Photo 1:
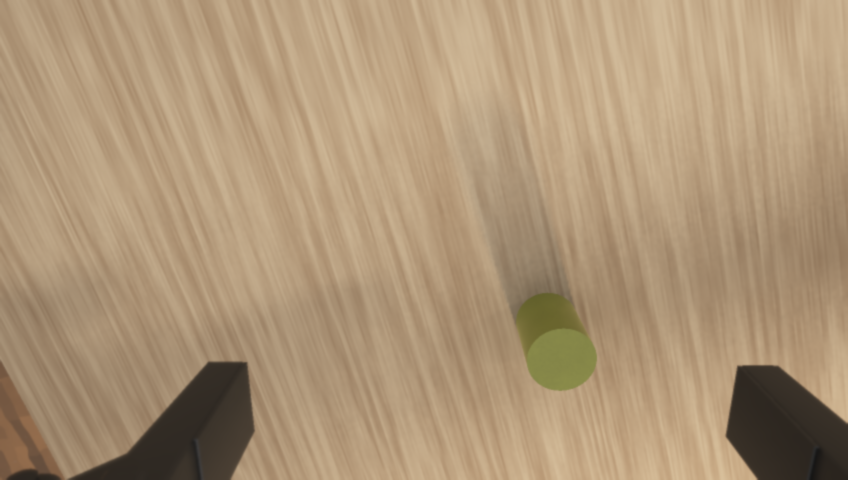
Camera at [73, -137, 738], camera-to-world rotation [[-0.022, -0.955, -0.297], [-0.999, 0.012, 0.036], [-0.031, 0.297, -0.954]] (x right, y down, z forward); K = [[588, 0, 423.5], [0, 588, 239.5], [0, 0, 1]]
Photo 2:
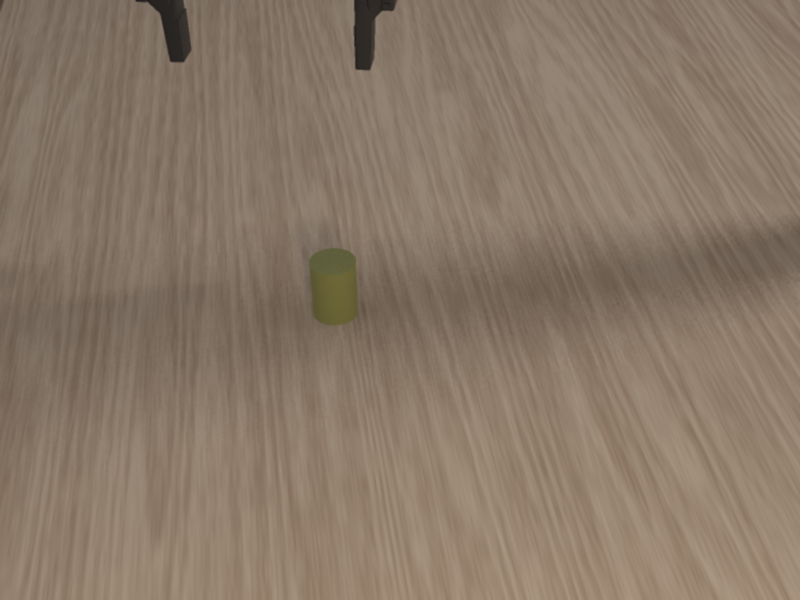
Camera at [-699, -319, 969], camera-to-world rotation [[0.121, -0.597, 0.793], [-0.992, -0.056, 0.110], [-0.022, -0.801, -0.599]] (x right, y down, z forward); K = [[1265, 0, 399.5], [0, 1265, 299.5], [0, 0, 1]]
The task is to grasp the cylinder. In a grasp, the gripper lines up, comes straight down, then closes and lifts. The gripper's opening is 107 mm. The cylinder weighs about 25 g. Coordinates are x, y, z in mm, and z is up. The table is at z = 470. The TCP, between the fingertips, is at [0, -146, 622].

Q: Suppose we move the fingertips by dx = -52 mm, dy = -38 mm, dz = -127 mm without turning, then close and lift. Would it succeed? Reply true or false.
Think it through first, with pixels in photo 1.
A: Open fingertips: [433, 342] and [670, 344]
Their height above the table: 25 mm
Way in: clear.
The fingers overlap it by 14 mm from their tips.
Width at the pads: 29 mm
Once gripped, the pads press on it head-on.
Weight: about 25 g
Center of mass: [553, 339], 1 mm horizontally from the middle of where it's gripped
The pads can hold that.
Answer: true

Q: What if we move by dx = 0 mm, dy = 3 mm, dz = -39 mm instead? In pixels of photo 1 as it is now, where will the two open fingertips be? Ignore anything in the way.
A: [282, 323] and [656, 325]
